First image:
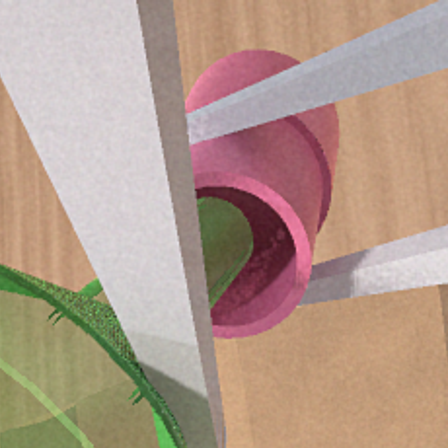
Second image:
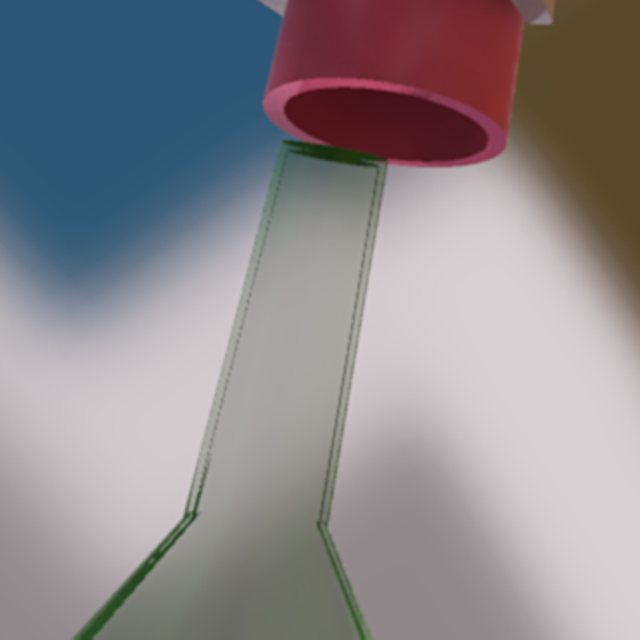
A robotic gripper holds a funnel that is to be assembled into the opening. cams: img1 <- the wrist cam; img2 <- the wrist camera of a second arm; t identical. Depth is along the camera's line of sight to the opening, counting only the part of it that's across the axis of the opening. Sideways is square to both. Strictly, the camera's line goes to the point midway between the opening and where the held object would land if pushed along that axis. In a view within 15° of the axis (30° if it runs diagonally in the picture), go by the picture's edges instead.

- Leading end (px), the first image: [216, 236]
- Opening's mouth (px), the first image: [222, 259]
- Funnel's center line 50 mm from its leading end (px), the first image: [55, 399]
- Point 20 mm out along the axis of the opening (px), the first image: [203, 322]
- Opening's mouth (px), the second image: [388, 127]
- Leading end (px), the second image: [335, 151]
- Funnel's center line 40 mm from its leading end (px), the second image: [255, 529]
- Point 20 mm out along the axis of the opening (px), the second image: [356, 304]
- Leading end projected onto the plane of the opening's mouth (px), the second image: [341, 122]
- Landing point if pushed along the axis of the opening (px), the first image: [219, 226]
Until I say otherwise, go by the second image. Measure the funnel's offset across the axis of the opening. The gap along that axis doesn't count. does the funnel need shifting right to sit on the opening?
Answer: yes
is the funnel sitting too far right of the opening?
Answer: no
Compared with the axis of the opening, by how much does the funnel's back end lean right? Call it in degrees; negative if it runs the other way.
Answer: -1
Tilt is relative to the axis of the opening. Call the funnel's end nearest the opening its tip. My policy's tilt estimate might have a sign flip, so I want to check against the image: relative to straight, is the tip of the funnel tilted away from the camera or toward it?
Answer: The tip is tilted toward the camera.
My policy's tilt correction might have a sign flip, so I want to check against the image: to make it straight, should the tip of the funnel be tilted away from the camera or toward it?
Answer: The tip should be tilted away from the camera.
